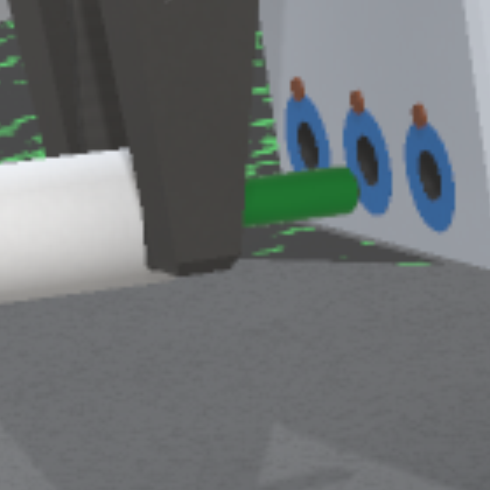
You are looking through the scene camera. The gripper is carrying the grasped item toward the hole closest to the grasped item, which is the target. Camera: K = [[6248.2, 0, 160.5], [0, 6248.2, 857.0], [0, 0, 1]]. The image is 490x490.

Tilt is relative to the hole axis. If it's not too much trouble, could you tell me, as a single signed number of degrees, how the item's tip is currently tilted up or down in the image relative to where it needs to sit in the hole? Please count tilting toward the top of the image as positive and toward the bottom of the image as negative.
-4°
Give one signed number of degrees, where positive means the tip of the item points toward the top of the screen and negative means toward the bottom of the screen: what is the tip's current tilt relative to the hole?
-4
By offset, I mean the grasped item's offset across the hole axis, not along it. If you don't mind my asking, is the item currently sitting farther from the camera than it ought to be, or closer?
farther
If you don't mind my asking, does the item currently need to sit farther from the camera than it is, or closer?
closer
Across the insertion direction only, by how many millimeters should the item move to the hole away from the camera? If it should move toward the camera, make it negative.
-3 mm
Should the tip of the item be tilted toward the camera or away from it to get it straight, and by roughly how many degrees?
Toward the camera, 9°
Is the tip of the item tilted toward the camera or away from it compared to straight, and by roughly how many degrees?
Away from the camera, 9°
